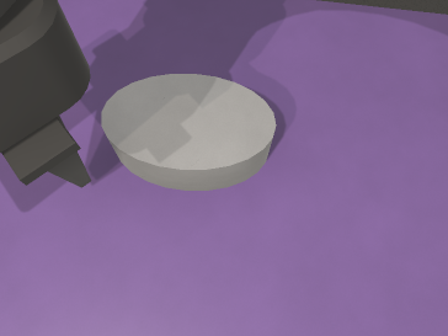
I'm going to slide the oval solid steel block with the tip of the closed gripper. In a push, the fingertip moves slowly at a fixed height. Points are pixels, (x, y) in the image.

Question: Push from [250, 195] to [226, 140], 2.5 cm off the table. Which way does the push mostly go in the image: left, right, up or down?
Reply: up

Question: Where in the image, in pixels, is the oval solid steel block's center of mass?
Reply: [189, 133]

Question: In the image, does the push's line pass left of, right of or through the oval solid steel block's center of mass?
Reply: Right of it

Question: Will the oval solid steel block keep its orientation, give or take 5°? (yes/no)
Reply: no
